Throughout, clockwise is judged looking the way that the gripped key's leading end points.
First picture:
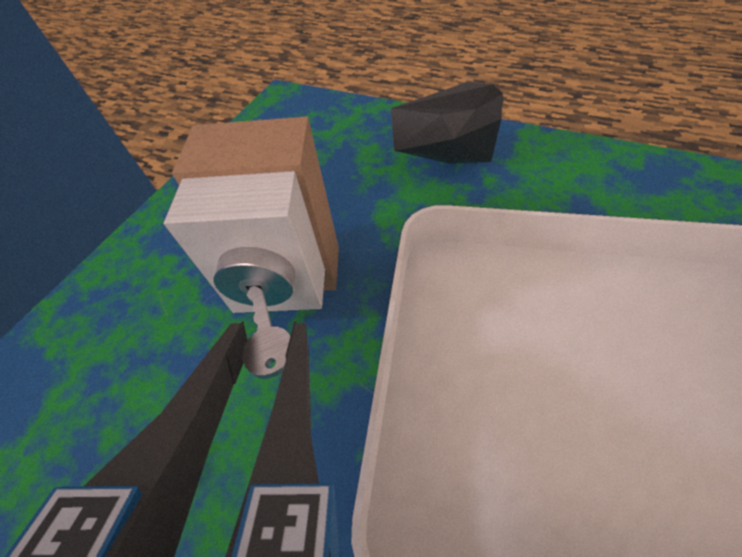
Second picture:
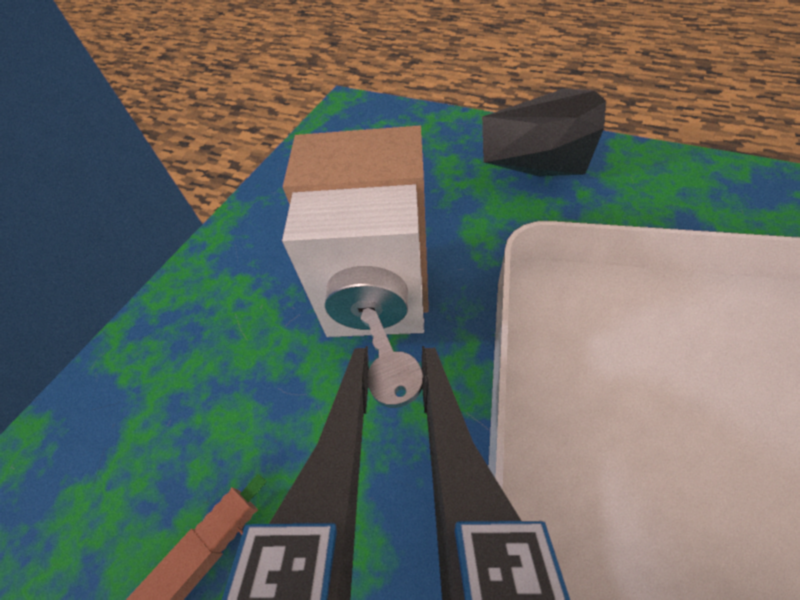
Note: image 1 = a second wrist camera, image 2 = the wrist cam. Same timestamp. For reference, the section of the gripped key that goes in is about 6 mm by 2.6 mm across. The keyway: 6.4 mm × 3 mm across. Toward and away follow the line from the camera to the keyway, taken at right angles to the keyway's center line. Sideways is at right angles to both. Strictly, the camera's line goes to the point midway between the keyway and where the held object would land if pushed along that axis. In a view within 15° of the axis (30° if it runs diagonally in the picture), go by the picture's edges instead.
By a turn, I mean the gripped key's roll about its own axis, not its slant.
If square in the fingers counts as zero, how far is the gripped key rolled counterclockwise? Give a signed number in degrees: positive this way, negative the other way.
9
